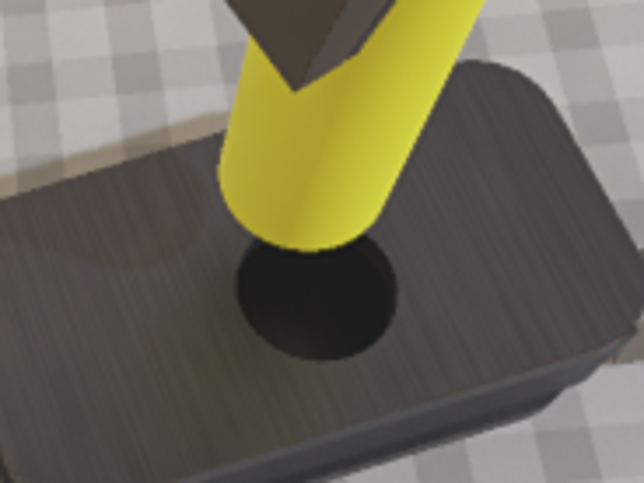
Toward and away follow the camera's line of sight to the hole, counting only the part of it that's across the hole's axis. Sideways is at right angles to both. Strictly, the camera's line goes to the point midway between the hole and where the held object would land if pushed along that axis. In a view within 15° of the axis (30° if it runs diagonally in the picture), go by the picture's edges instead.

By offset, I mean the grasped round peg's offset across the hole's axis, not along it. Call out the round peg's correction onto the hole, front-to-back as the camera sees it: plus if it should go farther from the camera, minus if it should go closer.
-5.3 mm
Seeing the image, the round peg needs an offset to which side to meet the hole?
The right
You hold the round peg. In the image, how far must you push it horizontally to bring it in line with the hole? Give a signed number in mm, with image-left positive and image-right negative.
-8.3 mm
